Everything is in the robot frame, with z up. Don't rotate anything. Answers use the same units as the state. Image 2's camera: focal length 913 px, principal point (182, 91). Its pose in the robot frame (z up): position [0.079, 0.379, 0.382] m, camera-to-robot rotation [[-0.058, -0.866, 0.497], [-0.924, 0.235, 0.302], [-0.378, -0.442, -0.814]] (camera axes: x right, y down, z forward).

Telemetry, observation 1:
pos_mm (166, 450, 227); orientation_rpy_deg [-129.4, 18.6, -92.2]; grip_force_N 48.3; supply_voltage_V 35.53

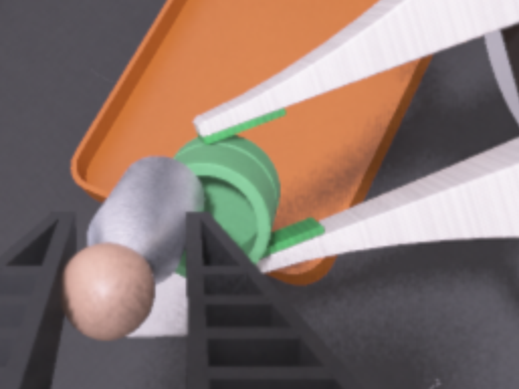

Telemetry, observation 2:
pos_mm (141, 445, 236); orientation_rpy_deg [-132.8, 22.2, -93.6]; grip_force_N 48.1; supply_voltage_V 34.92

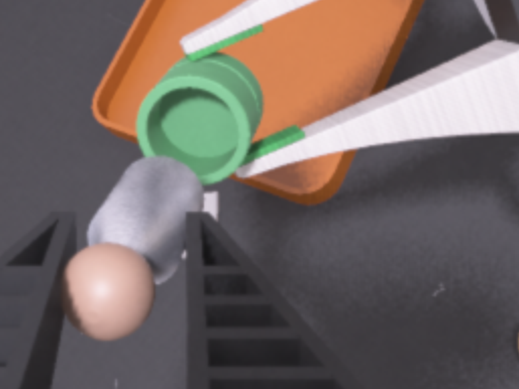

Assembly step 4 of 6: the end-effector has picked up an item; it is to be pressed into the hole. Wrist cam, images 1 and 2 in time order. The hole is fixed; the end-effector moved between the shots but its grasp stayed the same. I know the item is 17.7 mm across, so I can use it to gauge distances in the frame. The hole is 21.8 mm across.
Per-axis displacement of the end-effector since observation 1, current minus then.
(-25, -5, 9)
